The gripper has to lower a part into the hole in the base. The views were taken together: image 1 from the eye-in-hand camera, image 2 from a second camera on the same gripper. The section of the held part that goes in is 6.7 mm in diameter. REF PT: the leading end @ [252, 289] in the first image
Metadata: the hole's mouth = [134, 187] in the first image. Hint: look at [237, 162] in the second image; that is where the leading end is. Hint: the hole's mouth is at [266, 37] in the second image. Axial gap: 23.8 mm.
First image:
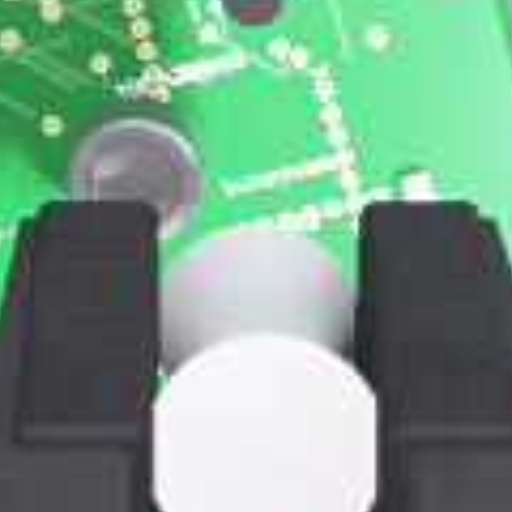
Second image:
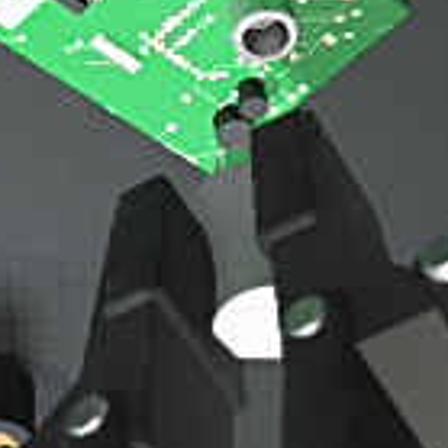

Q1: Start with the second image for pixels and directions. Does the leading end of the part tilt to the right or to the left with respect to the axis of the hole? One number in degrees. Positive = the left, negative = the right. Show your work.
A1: Leading end at [237, 162]
20 mm back along its center line: [258, 267]
If it were straight, that would be at [258, 267]
The difference has a component of 0.0 px to the left
At about 7.51 px/mm, that's 0.0 / 7.51 = 0.0 mm
Its tail end leans asin(0.0 / 20) = 0° that way
Answer: 0

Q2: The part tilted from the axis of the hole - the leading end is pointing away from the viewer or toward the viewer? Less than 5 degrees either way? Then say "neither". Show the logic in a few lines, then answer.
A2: If it were straight, the part would be seen about 45° from end-on
It's seen about 45° from end-on
Its tail end leans 45 - 45 = 0°
Answer: neither

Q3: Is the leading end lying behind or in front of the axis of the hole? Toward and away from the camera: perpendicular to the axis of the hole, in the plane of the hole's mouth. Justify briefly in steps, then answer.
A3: The second image: leading end at [237, 162], hole at [266, 37]
The first image: leading end at [252, 289], hole at [134, 187]
Let g be the gap along the axis, d the offset away from the second image's camera, and s the offset to the right in the second image
s ≈ -8.6 mm
In the second image it looks 16.6 mm out along the axis: 0.63 g + 0.77 d + 0.03 s = 16.6
In the first image it looks 6.6 mm out along the axis: 0.28 g - 0.93 d - 0.23 s = 6.6
Solving: g = 24.0 mm, d = 2.3 mm
Answer: Behind
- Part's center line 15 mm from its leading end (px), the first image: [258, 364]
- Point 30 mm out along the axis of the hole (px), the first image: [124, 311]
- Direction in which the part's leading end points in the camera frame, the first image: [0.00, -0.19, 0.98]
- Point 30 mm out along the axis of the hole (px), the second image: [300, 168]
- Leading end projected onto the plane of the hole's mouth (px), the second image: [216, 60]
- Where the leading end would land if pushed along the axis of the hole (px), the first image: [245, 194]
